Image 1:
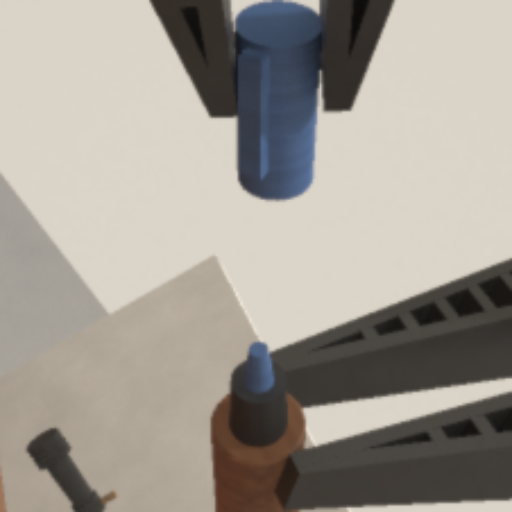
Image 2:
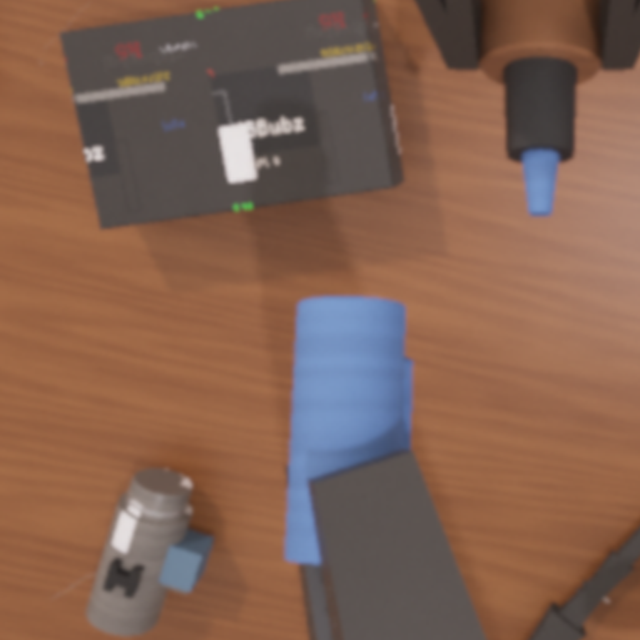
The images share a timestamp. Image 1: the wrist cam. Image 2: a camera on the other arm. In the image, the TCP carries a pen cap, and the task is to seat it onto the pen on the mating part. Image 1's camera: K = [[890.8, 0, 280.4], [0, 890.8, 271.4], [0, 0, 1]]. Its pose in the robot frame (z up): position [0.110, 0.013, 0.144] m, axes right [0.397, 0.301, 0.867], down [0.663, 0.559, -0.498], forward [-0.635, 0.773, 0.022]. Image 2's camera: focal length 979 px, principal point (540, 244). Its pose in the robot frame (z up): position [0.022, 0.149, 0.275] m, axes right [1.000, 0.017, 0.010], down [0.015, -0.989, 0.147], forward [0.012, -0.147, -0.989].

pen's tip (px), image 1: (258, 349)
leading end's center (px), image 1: (275, 176)
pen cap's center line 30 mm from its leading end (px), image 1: (278, 24)
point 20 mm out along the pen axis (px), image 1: (259, 265)
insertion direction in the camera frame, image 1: [-0.02, 0.69, 0.73]
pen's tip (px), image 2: (540, 214)
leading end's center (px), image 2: (352, 304)
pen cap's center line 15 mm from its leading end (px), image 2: (347, 426)
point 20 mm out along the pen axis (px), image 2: (540, 356)
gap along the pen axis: 15 mm
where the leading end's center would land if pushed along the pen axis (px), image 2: (356, 190)
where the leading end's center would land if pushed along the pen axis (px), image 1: (274, 236)

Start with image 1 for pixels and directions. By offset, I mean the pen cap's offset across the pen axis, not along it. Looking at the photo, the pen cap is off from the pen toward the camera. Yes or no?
No

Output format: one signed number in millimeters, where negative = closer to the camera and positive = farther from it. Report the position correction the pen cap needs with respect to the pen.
-27

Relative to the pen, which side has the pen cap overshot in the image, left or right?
Right

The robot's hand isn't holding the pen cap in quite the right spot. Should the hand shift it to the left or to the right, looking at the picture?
It should shift it to the left.
